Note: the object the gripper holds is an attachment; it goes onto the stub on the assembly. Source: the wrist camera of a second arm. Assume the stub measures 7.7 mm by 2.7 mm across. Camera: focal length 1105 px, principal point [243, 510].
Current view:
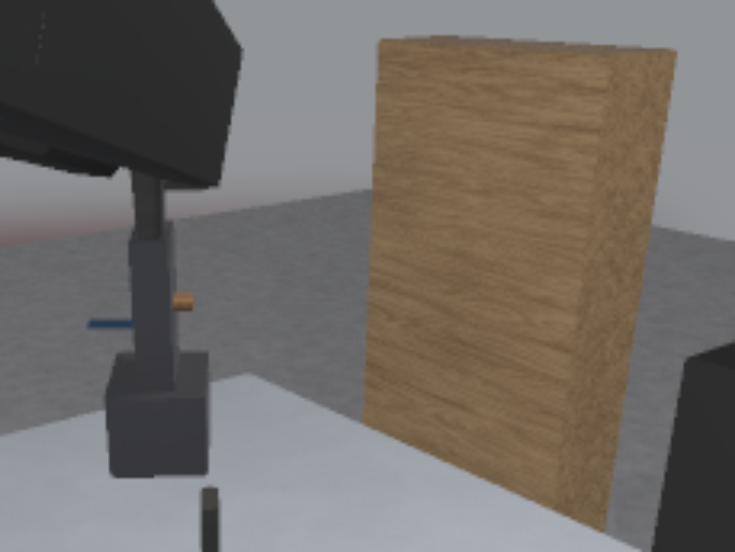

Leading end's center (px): [162, 450]
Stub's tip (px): [209, 498]
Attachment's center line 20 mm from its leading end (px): [156, 318]
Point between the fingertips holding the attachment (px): [162, 118]
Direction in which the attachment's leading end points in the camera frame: [0.01, 0.88, 0.47]
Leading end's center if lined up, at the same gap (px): [208, 451]
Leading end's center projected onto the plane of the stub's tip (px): [165, 496]
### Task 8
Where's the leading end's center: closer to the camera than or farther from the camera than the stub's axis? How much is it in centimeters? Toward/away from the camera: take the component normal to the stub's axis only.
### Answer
0.1 cm farther
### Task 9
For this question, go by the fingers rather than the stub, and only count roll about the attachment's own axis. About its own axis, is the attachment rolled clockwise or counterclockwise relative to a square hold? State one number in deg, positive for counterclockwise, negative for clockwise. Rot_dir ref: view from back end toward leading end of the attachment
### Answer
27.0
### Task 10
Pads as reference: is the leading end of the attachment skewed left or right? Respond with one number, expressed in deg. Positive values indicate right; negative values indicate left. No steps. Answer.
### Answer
0.0
